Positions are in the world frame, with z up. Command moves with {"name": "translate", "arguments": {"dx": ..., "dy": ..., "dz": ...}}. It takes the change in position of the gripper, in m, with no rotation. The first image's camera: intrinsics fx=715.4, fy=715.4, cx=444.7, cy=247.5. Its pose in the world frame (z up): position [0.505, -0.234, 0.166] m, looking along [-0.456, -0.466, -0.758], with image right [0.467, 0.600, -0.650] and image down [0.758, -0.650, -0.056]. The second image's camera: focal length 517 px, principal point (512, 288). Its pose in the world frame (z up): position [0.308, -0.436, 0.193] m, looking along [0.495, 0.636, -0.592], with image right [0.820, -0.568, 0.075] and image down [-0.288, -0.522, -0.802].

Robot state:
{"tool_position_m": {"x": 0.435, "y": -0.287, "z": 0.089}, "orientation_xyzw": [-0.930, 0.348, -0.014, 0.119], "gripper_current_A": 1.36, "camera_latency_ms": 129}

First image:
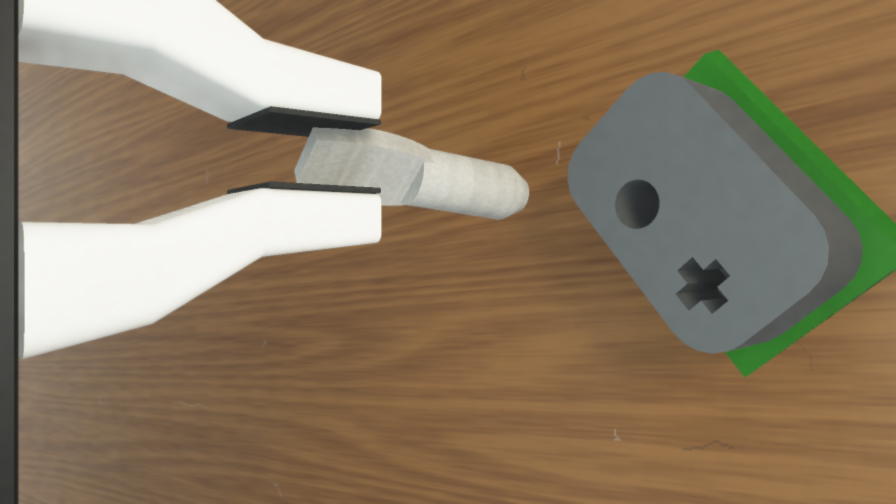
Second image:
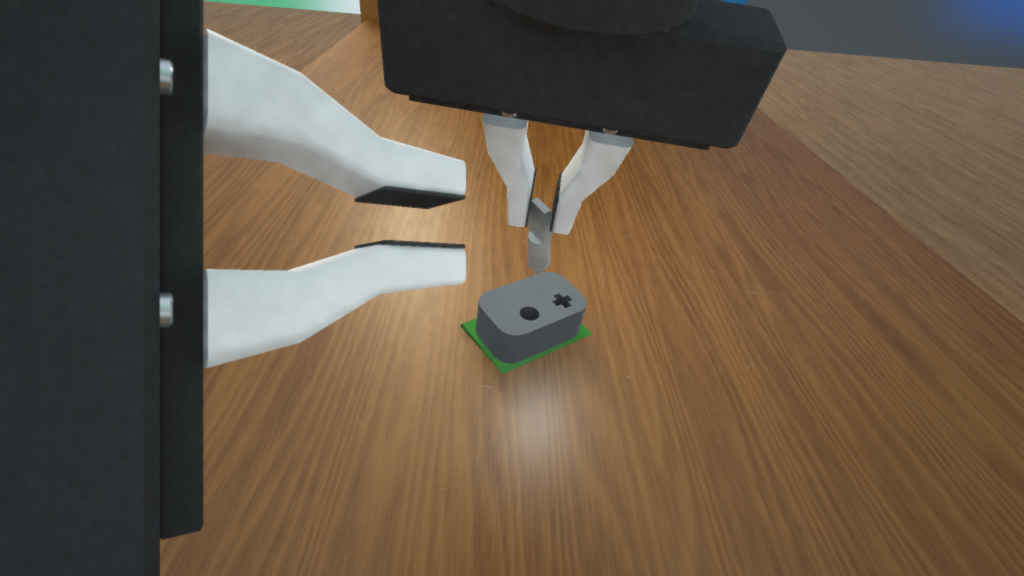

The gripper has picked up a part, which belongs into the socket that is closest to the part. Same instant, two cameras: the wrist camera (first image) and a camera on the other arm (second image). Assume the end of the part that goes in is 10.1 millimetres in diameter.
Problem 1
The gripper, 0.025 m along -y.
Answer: {"name": "translate", "arguments": {"dx": 0.000, "dy": -0.025, "dz": 0.000}}
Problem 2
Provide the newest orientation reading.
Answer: [-0.930, 0.348, -0.014, 0.119]
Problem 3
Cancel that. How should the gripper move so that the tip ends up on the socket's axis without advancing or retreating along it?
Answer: {"name": "translate", "arguments": {"dx": 0.004, "dy": 0.003, "dz": 0.000}}
